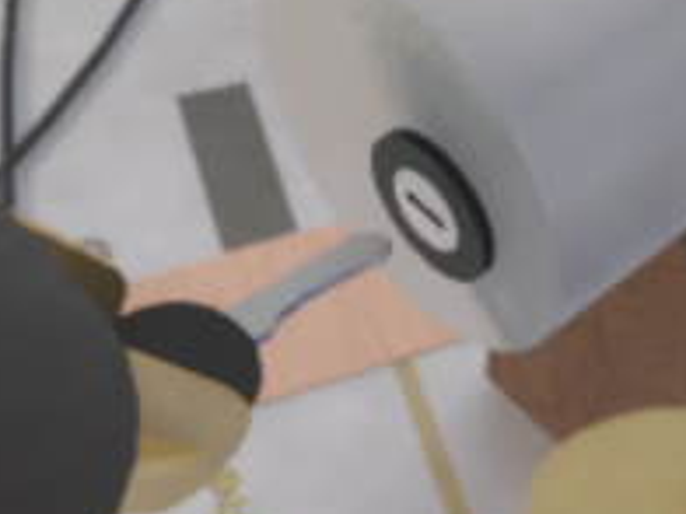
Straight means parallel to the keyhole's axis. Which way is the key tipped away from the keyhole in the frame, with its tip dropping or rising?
dropping
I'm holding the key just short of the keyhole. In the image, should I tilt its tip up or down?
Up
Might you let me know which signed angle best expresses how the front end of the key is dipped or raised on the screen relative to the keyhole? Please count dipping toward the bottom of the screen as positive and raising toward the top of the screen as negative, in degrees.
+3°
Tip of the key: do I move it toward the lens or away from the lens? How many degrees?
Toward the lens, 4°
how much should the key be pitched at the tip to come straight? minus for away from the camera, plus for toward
+4°
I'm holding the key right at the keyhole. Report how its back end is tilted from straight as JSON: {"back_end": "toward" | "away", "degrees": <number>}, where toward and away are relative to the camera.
{"back_end": "toward", "degrees": 4}
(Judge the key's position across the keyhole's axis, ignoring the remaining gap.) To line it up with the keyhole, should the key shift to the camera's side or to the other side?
the camera's side
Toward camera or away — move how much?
3.1 mm toward the camera.
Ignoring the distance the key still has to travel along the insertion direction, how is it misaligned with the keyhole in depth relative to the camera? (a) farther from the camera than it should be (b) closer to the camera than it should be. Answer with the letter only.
a
